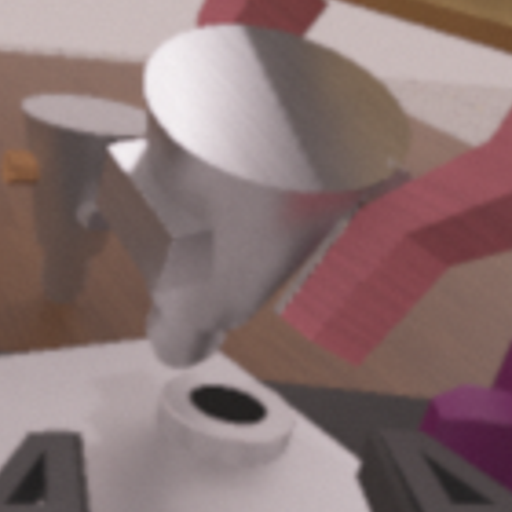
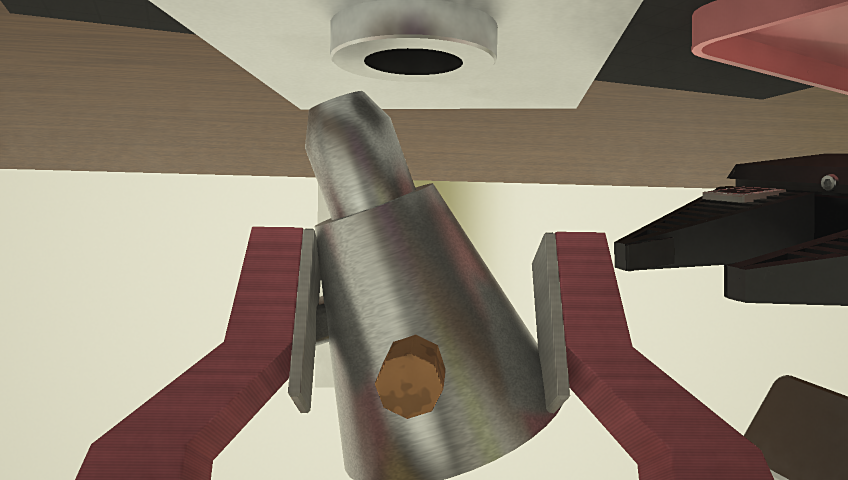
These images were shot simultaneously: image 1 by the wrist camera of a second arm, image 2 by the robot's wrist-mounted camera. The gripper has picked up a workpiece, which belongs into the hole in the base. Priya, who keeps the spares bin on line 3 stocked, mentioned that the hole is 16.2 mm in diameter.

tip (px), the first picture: (176, 351)
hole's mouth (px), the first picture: (228, 404)
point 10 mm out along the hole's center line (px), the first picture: (240, 360)
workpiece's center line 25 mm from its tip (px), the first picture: (211, 265)
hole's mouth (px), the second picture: (413, 62)
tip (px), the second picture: (336, 100)
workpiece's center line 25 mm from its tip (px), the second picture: (385, 236)
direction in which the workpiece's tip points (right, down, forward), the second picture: [-0.34, -0.93, -0.12]
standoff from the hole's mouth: 5.2 mm
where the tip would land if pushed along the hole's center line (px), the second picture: (336, 70)
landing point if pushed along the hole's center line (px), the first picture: (171, 373)

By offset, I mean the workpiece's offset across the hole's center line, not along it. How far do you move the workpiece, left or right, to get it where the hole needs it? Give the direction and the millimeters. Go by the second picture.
12.9 mm right

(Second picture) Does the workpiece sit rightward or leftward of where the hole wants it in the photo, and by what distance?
Leftward, 12.9 mm

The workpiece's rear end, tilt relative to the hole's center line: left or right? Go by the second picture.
right

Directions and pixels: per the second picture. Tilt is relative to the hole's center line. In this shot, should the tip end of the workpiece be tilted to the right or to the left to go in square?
It should be tilted to the right.

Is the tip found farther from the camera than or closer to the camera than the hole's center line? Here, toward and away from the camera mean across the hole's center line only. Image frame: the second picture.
farther

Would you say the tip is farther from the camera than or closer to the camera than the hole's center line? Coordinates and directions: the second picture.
farther

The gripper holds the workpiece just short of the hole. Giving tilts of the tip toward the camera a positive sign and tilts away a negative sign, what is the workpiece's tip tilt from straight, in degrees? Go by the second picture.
+6°

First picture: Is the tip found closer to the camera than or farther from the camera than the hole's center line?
farther
